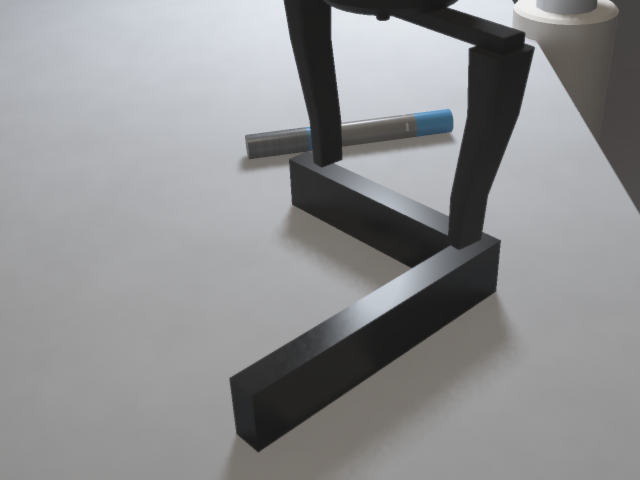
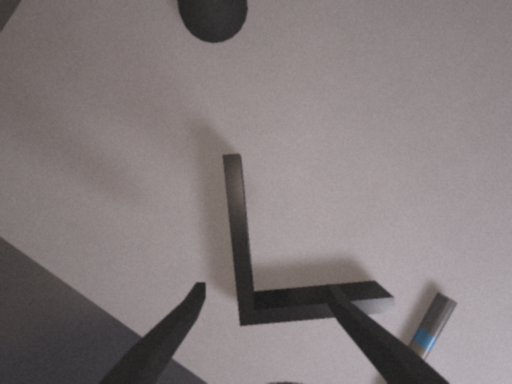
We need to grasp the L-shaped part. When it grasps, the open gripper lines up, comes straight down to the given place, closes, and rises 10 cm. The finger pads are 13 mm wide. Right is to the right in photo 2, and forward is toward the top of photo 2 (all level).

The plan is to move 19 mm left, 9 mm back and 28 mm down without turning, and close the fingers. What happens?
The fingers miss it, and close on air.

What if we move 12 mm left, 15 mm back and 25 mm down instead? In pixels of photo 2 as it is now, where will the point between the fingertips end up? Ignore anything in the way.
[250, 292]

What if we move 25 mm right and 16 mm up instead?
[306, 305]

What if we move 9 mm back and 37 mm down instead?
[263, 278]

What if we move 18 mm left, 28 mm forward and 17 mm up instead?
[238, 264]

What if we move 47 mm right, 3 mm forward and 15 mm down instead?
[325, 278]
